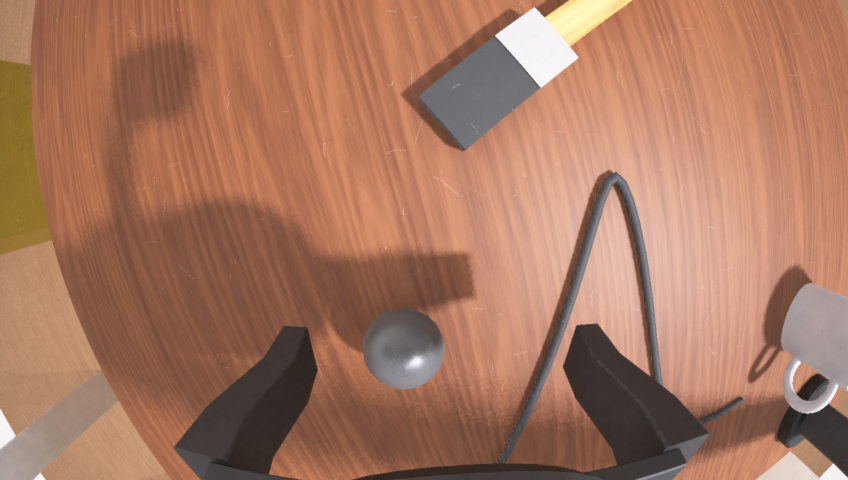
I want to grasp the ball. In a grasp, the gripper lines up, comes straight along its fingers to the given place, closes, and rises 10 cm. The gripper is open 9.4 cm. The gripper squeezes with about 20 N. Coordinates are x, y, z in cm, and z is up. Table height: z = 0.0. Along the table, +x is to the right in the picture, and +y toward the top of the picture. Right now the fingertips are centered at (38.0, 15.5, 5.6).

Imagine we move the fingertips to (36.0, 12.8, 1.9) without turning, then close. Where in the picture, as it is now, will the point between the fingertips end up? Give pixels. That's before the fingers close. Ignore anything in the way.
(396, 366)

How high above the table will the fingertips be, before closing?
1.9 cm

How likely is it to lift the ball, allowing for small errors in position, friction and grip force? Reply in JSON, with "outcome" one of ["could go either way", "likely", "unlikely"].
{"outcome": "likely"}

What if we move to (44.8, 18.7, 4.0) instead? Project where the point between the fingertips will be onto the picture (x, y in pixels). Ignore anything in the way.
(610, 253)

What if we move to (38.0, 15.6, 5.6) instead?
(443, 351)

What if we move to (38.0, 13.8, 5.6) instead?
(442, 393)

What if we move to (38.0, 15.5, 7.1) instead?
(446, 377)

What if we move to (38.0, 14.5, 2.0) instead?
(438, 334)

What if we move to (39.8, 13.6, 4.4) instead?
(486, 379)

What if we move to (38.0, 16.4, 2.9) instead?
(440, 304)

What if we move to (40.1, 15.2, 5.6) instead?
(502, 359)
